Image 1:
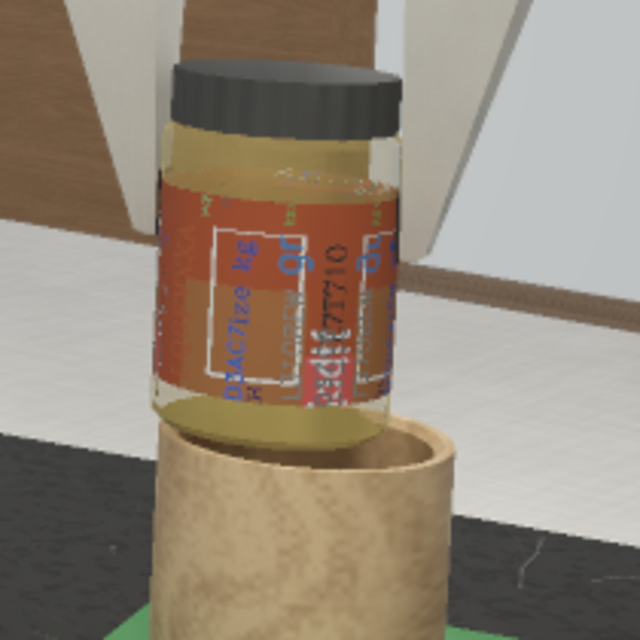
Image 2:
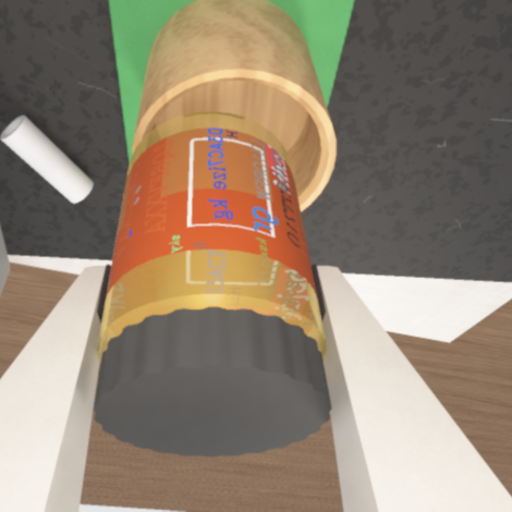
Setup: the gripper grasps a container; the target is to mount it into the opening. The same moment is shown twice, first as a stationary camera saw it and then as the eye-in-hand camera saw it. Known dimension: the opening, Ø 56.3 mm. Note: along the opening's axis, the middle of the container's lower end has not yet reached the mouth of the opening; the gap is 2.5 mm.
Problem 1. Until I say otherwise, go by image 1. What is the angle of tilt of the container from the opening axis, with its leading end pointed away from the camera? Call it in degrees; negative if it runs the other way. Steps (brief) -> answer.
If it were straight, the container would be seen about 76° from end-on
It's seen about 76° from end-on
Its back end leans 76 - 76 = 0°
=> 0
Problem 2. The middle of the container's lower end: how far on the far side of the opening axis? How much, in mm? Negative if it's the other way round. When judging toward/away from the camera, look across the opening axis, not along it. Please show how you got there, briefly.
Image 1: leading end at [268, 421], opening at [305, 433]
Image 2: leading end at [210, 179], opening at [233, 165]
Let g be the gap along the axis, d the offset away from image 1's camera, and s the offset to the right in image 1
s ≈ -8.2 mm
In image 1 it looks 2.0 mm out along the axis: 0.97 g + 0.24 d = 2.0
In image 2 it looks 4.0 mm out along the axis: 0.62 g - 0.77 d - 0.13 s = 4.0
Solving: g = 2.5 mm, d = -1.8 mm
=> -1.8
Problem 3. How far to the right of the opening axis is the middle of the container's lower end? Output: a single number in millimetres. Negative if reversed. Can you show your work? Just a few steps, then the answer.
Leading end at [268, 421], opening at [305, 433]
Gap along the axis ≈ 2.5 mm
Pushed straight in, it lands at [268, 432]
Its miss has a component of 37.5 px to the left
Scale that way ≈ 4.58 px/mm
Offset = 37.5 / 4.58 = 8.2 mm
=> -8.2
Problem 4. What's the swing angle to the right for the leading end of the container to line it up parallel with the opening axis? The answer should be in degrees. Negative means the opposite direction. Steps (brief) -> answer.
Leading end at [268, 421]
50 mm back along its center line: [280, 197]
If it were straight, that would be at [279, 197]
The difference has a component of 0.9 px to the right
At about 4.6 px/mm, that's 0.9 / 4.6 = 0.2 mm
Its back end leans asin(0.2 / 50) = 0° that way
=> 0
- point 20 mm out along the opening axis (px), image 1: [309, 344]
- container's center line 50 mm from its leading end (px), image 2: [211, 308]
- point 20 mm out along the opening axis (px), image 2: [235, 208]
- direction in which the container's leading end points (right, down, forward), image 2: [-0.01, -0.75, 0.66]
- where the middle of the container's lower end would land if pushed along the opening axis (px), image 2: [210, 174]
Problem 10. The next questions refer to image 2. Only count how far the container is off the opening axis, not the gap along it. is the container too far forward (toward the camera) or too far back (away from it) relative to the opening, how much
too far back, 3.5 mm
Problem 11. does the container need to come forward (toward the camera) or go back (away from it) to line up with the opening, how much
forward, 3.5 mm
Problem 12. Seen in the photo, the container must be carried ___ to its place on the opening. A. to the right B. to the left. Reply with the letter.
A
